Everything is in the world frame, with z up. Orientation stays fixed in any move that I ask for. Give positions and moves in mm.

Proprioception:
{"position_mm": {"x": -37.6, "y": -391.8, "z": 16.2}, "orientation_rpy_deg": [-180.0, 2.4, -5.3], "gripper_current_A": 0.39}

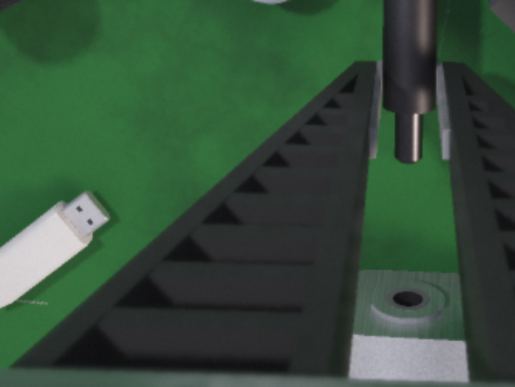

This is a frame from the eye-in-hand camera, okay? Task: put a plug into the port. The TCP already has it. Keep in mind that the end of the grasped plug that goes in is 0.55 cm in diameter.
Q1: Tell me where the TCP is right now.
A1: {"x": -37.6, "y": -391.8, "z": 16.2}
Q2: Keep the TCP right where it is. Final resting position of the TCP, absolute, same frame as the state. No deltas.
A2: {"x": -37.6, "y": -391.8, "z": 16.2}
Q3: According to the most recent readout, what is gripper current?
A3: 0.39 A
